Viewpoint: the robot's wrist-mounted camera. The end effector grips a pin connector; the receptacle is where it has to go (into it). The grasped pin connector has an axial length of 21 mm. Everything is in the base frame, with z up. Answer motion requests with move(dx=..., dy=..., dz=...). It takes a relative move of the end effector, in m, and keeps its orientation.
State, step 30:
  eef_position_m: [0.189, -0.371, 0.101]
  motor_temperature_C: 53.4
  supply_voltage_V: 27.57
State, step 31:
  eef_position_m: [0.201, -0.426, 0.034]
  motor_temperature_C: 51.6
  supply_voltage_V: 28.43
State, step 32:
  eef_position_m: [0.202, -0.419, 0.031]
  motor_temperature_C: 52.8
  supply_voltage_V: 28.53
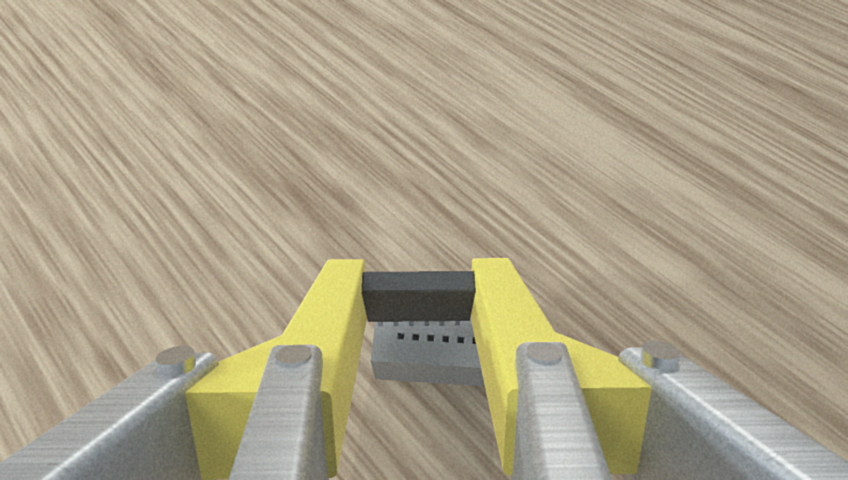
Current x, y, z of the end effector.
[0.202, -0.419, 0.031]
